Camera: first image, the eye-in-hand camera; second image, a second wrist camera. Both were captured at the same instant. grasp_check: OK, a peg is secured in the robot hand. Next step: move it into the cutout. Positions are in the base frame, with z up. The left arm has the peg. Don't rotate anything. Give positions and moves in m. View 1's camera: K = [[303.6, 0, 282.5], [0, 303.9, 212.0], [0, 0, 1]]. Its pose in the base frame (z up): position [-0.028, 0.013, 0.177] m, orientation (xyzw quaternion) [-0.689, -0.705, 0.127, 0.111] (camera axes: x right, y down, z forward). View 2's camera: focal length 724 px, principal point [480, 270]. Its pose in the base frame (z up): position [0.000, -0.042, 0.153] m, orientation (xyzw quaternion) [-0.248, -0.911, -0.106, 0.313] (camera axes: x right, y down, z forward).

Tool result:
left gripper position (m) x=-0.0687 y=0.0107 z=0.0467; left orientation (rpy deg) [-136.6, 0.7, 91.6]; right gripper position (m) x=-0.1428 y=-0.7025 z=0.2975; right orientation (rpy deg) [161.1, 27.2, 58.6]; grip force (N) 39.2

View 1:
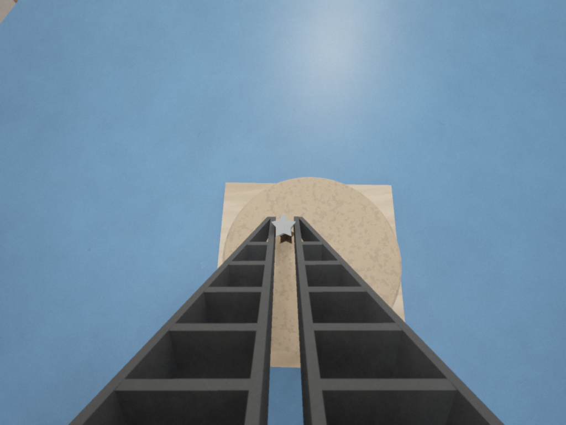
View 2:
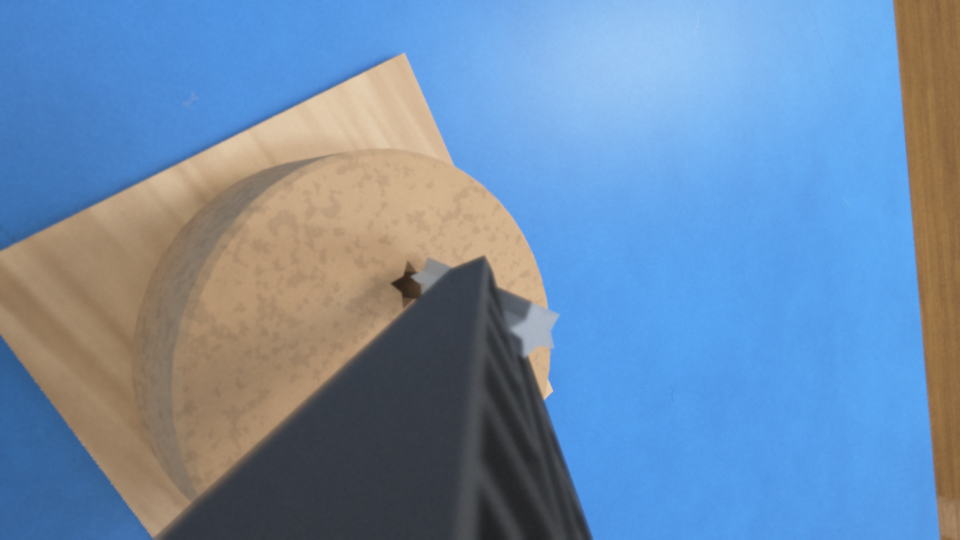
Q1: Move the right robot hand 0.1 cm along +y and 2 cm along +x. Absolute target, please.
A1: x=-0.1228 y=-0.7015 z=0.2975
